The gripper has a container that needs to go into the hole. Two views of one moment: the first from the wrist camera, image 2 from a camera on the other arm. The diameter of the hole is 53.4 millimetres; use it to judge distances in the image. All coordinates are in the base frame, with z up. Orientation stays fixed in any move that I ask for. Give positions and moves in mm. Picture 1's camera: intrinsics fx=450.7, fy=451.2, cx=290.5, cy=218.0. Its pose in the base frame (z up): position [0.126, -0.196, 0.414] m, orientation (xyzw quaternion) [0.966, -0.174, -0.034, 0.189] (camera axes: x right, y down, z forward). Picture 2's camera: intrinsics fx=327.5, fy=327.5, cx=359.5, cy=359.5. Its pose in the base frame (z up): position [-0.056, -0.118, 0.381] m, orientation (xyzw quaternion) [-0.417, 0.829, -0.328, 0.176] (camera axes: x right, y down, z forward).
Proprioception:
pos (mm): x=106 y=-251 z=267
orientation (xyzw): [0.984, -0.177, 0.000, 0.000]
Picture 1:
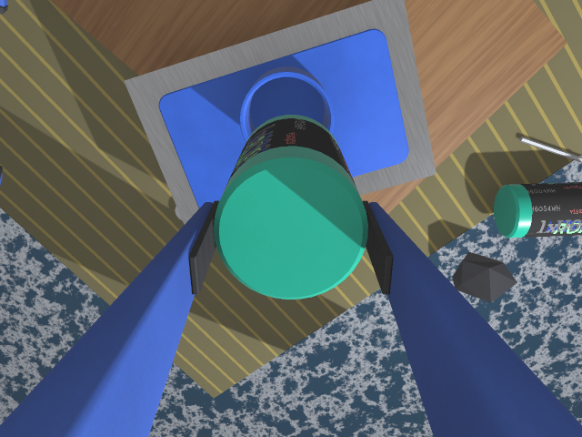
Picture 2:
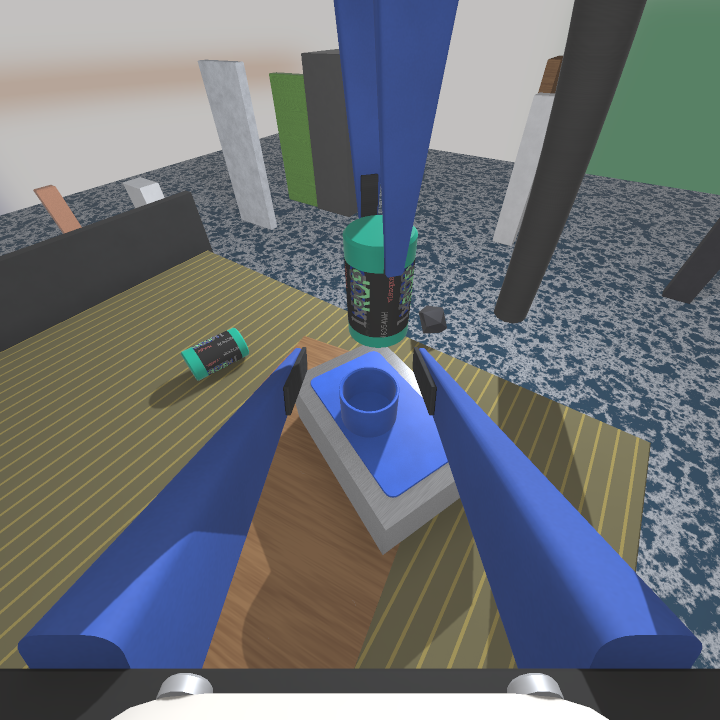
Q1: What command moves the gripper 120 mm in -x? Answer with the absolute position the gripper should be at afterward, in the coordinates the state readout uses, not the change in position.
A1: x=-14 y=-251 z=267
